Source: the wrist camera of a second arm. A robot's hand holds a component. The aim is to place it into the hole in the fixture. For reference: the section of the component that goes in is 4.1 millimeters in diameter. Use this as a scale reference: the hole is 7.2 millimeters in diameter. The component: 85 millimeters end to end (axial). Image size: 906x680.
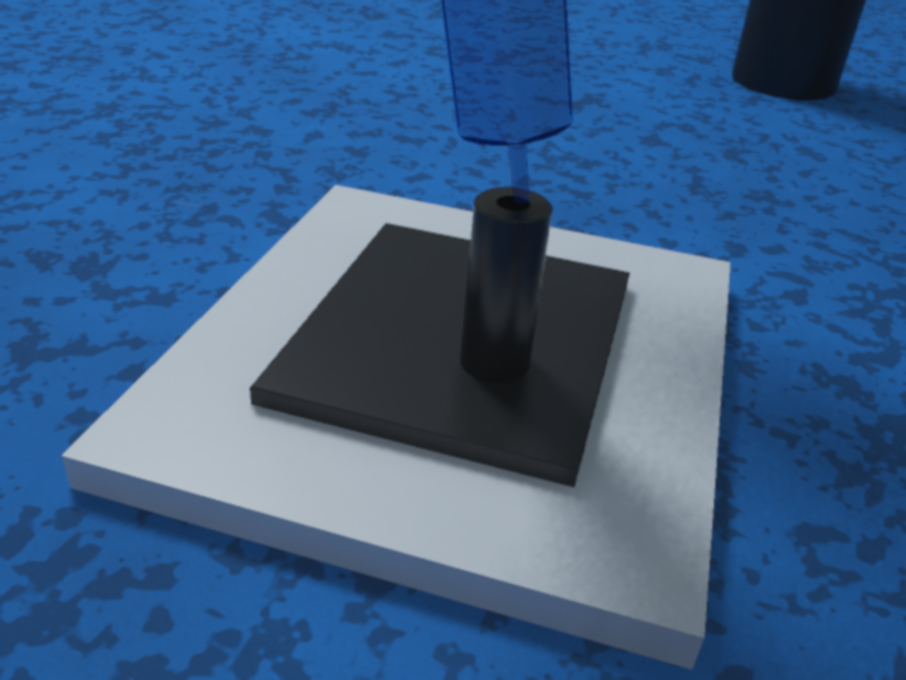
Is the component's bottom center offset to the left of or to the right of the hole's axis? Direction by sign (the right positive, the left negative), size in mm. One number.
2

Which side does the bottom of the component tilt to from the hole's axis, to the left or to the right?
right

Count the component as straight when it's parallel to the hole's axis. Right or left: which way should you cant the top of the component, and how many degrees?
Right, 11 degrees

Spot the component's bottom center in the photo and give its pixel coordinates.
(521, 199)

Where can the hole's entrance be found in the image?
(513, 203)

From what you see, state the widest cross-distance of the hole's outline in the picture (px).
35

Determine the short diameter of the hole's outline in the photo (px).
15

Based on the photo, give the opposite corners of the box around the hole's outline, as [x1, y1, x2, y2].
[496, 195, 530, 211]

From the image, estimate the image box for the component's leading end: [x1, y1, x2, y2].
[513, 196, 529, 202]

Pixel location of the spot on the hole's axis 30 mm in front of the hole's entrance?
(530, 56)

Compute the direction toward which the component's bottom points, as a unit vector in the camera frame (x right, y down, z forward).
[0.13, 0.83, 0.54]

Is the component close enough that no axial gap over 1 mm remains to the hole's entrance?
yes

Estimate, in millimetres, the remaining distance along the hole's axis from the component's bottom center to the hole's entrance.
1 mm

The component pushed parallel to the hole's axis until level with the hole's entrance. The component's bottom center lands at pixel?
(521, 203)

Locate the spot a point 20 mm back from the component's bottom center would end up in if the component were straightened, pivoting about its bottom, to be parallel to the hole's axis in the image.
(533, 104)

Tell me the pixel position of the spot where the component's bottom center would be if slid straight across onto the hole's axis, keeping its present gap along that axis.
(513, 199)
